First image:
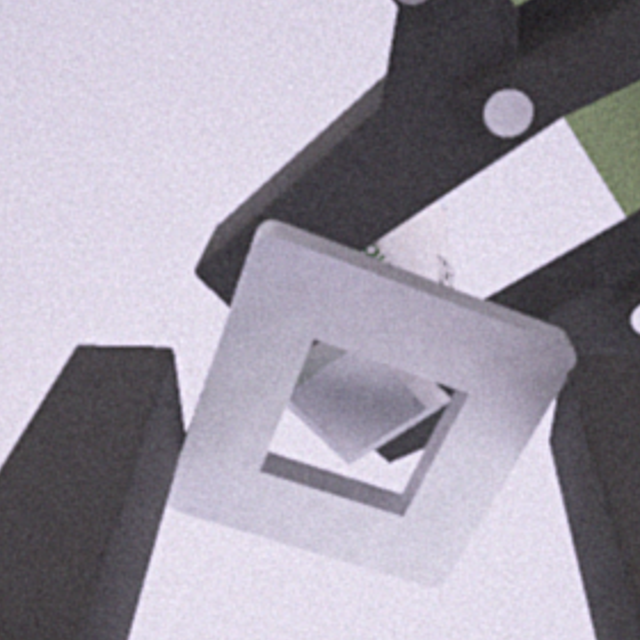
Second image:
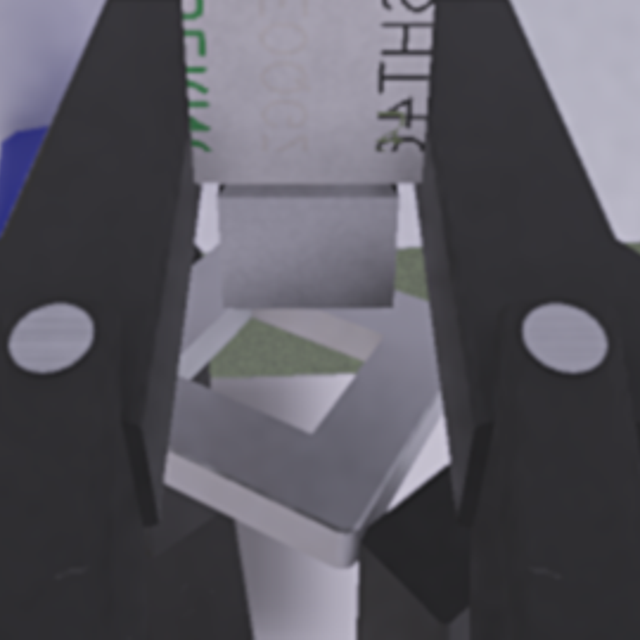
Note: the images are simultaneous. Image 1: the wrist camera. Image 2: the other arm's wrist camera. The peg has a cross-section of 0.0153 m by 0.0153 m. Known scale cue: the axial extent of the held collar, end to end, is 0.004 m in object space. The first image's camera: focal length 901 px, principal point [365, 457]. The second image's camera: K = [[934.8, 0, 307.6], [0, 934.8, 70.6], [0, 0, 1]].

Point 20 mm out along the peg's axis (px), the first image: [352, 524]
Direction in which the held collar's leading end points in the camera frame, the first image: [-0.02, -0.55, 0.83]
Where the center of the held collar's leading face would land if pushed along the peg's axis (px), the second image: [277, 291]
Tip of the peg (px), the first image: [356, 402]

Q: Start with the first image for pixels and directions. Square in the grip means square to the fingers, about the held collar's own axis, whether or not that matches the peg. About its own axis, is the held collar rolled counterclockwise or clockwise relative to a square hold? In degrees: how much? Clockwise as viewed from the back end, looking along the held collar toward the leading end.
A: 21° clockwise
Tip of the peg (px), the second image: [308, 269]
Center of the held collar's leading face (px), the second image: [279, 351]

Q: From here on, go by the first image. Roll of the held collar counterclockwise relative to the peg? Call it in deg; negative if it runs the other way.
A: 29

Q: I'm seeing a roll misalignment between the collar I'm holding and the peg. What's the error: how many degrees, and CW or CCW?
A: 29° CCW
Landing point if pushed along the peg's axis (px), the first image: [362, 370]

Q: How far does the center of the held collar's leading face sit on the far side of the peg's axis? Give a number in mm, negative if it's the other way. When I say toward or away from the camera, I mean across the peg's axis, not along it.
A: -4

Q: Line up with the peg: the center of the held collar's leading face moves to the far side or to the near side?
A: Far side
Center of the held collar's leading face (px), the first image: [360, 411]

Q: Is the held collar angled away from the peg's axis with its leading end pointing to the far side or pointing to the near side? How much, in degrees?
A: 5° to the far side

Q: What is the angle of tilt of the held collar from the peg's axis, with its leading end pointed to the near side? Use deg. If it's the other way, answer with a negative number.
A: -5
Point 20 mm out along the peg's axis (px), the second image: [308, 415]

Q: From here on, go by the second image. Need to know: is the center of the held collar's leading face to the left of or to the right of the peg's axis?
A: Left
